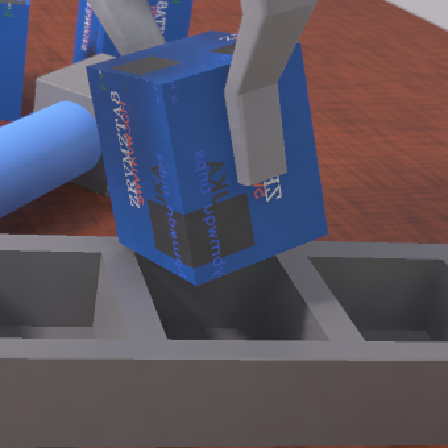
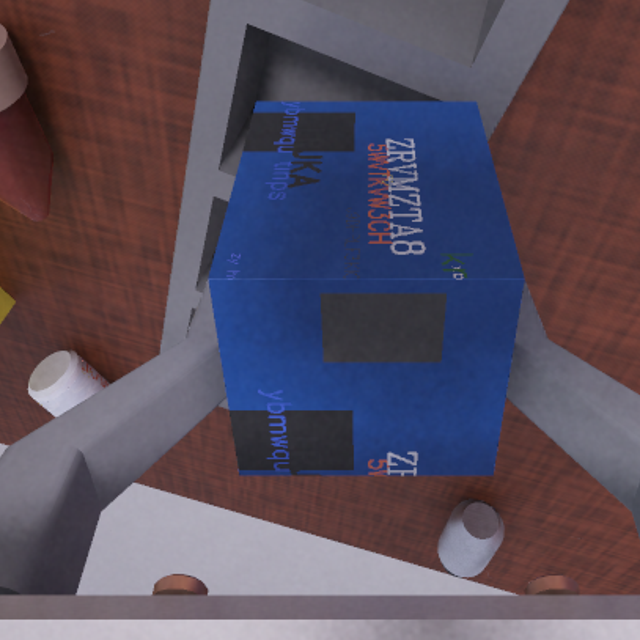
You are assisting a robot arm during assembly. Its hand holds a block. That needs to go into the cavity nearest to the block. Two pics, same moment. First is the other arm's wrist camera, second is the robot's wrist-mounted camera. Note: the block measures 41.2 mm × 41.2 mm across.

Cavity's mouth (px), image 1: (226, 294)
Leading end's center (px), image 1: (219, 238)
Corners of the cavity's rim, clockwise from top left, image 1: (133, 253), (276, 255), (330, 341), (167, 339)
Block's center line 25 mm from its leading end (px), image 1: (205, 152)
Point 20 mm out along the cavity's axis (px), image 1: (237, 227)
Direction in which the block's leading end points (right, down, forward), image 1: [0.19, 0.96, 0.20]
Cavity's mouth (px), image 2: (324, 140)
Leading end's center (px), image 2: (366, 193)
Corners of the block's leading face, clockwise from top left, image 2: (256, 101), (476, 101), (460, 272), (272, 272)
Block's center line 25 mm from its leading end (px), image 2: (366, 271)
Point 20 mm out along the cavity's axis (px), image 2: (296, 206)
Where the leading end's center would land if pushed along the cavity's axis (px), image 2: (377, 161)
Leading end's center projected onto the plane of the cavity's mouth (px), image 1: (214, 270)
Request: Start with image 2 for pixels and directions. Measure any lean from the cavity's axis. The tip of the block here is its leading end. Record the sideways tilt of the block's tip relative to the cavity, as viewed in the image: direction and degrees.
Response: Left, 9°
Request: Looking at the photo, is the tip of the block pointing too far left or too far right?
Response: It's pointing too far left.
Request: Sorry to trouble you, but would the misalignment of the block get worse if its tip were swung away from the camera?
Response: Yes
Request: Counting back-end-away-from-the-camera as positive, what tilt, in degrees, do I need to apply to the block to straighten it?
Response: 15 degrees
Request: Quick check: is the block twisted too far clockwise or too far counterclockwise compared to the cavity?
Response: counterclockwise
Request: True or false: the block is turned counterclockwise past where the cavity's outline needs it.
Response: True
